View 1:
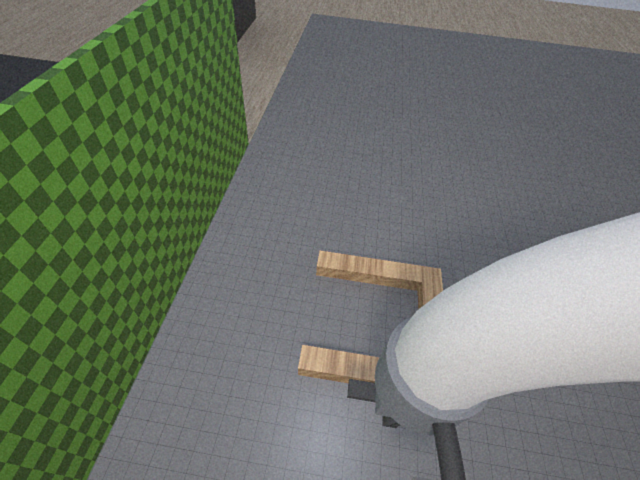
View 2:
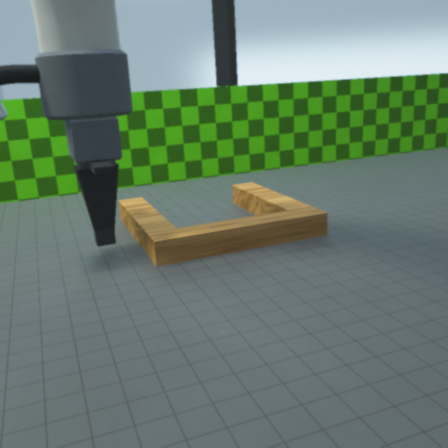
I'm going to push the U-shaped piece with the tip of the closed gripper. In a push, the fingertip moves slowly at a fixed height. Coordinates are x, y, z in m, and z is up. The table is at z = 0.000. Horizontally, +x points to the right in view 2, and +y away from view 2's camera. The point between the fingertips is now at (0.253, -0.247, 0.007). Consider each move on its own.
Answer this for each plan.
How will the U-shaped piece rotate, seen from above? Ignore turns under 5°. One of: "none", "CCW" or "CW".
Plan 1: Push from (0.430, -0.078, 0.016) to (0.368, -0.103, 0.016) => CCW
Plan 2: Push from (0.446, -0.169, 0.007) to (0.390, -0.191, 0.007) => none
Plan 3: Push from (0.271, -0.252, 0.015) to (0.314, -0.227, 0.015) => none
